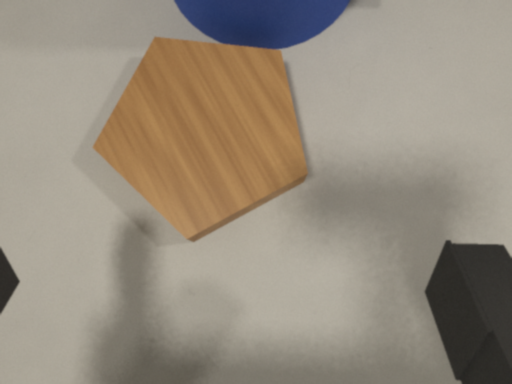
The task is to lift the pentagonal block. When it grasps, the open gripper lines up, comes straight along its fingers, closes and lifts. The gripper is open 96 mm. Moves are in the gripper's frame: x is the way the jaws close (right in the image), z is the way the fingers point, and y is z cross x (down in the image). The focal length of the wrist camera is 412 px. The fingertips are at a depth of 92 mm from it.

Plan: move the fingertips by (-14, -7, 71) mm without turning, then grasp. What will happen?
The fingers miss it, and close on air.

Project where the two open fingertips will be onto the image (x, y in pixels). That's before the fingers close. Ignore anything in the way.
(62, 90) and (336, 94)

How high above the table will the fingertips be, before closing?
29 mm

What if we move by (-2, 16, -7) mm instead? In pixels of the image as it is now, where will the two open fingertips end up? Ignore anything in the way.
(8, 323) and (413, 334)
